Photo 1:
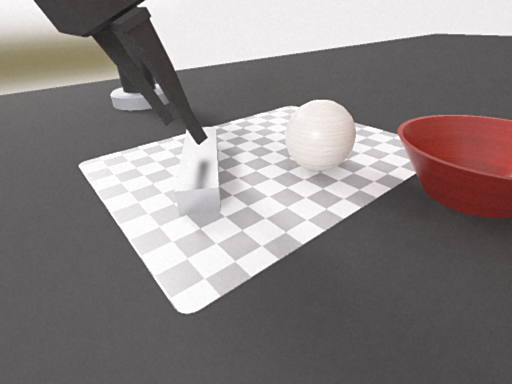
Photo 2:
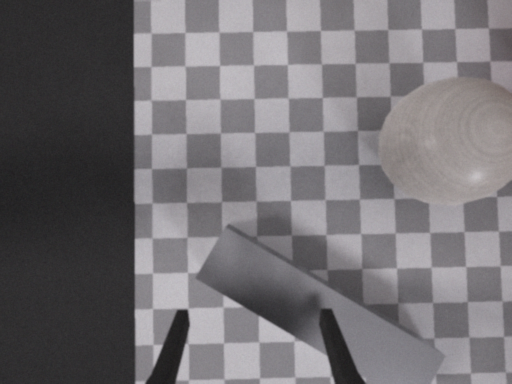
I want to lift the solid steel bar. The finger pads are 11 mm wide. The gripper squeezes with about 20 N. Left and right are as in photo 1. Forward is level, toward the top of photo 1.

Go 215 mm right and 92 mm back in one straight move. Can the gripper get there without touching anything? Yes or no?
No
